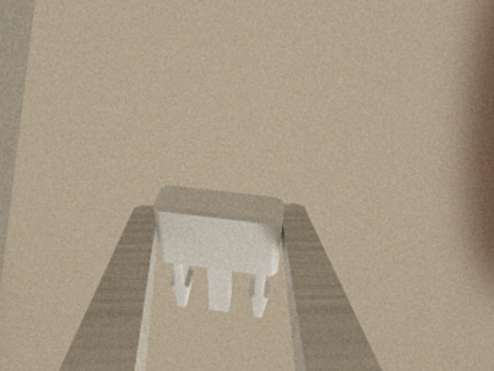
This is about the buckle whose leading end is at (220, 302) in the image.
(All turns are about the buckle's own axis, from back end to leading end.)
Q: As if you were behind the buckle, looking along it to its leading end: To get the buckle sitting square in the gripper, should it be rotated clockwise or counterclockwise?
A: Counterclockwise
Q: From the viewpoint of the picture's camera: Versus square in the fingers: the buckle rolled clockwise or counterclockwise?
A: Clockwise
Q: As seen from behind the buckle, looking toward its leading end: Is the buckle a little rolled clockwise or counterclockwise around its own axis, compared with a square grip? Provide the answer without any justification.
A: Clockwise
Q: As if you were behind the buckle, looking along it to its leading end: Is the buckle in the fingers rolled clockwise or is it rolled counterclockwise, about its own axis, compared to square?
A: Clockwise
